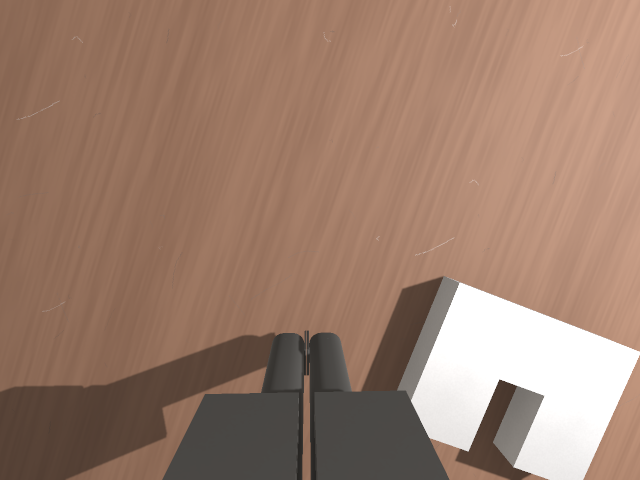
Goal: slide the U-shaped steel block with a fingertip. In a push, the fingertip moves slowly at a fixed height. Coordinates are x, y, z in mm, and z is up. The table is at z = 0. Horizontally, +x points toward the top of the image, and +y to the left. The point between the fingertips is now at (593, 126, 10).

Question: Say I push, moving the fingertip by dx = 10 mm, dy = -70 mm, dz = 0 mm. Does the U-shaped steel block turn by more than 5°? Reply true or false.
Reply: true

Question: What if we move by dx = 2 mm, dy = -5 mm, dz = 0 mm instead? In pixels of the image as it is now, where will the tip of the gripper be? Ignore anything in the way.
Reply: (318, 336)

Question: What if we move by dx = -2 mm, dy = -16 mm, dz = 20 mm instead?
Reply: (355, 371)
